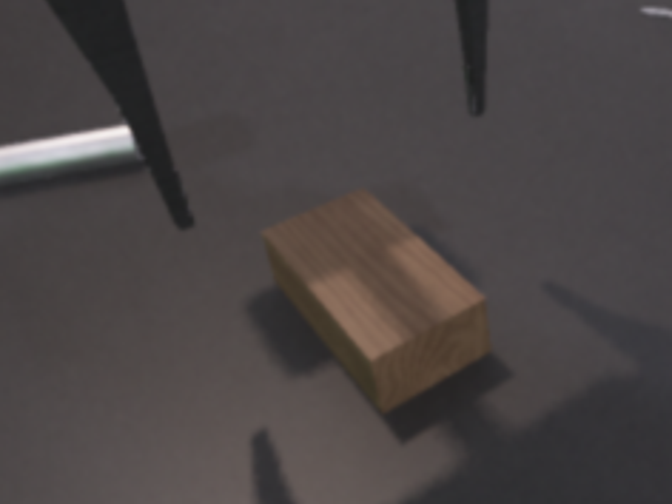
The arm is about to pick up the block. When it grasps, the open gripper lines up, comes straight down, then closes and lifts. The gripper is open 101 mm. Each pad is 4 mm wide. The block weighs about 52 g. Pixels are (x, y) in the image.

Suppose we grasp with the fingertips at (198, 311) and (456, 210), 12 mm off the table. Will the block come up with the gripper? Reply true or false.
true
